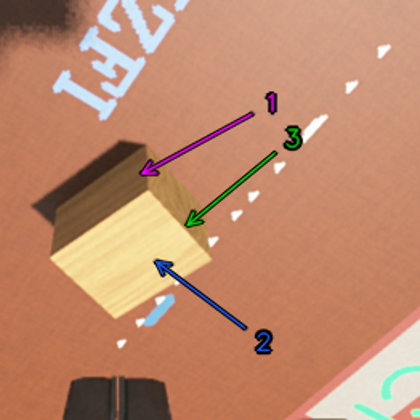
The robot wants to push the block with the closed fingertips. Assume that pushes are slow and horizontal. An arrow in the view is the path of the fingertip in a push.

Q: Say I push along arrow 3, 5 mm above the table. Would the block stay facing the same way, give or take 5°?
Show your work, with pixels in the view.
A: The push goes from [275, 153] to [187, 225].
In the view, it goes mostly left.
The center of mass is at [130, 232]. Projected to the push's height, it's at [130, 219].
The push's line passes below the center of mass.
Pushing left, below the center of mass, turns it clockwise.
Answer: No.
